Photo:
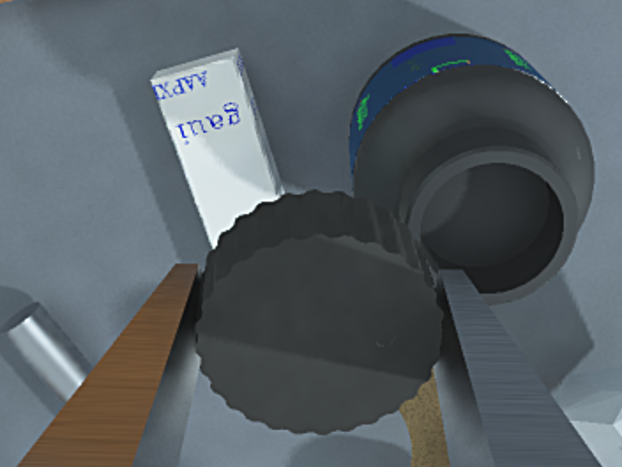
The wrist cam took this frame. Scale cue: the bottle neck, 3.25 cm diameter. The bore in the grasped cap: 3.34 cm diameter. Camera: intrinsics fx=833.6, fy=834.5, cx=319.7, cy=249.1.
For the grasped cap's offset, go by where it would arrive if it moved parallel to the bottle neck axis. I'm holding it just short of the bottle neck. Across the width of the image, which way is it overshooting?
To the left.
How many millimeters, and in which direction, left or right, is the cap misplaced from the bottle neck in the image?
32.3 mm, left
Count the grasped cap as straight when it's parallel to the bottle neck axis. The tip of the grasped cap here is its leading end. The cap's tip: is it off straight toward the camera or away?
Toward, by 7°.
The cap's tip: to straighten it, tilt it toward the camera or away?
Away, by 7°.
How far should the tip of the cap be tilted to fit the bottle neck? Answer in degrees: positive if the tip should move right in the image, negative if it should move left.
+3°
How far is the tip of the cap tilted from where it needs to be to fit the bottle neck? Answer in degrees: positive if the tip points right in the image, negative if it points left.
-3°
